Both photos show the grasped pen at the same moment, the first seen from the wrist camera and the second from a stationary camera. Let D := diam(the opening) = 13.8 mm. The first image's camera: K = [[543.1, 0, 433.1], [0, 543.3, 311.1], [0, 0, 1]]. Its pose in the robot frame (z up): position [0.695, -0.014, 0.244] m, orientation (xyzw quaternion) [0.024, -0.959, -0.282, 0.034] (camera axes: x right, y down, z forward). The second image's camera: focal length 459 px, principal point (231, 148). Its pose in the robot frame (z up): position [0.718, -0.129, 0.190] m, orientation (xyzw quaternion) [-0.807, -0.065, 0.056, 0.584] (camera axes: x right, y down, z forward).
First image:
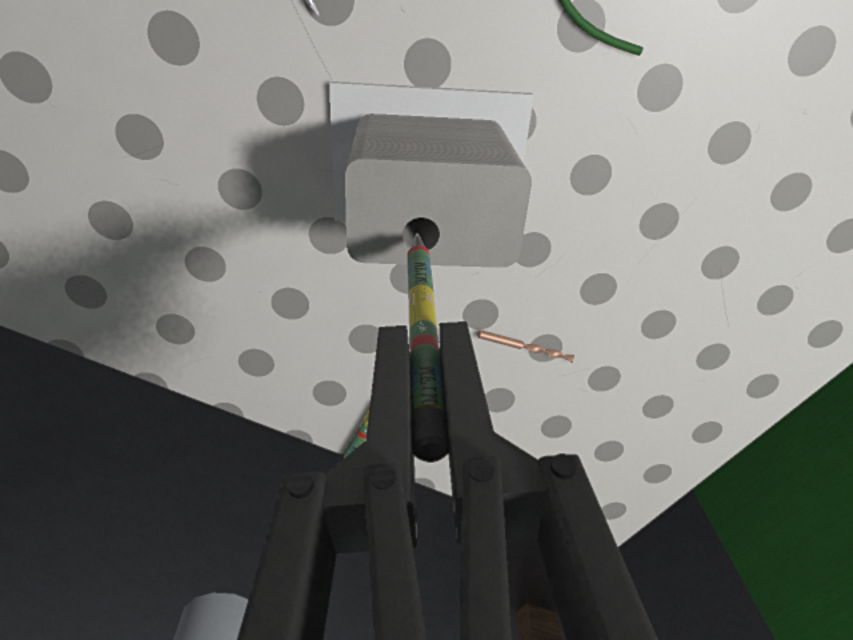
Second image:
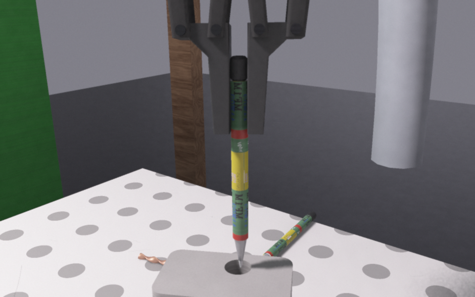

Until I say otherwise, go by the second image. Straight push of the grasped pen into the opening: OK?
Yes. It's lined up and straight, so slide it straight in.
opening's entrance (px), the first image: (421, 234)
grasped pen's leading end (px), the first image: (417, 234)
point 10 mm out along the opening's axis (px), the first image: (422, 246)
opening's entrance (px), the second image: (238, 267)
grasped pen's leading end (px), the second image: (240, 267)
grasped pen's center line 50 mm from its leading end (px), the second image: (239, 174)
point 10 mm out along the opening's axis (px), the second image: (237, 249)
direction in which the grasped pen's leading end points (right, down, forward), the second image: [0.01, 0.95, 0.31]
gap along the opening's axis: 0.2 mm
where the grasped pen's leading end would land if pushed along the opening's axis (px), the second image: (240, 267)
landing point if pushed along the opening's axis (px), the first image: (417, 234)
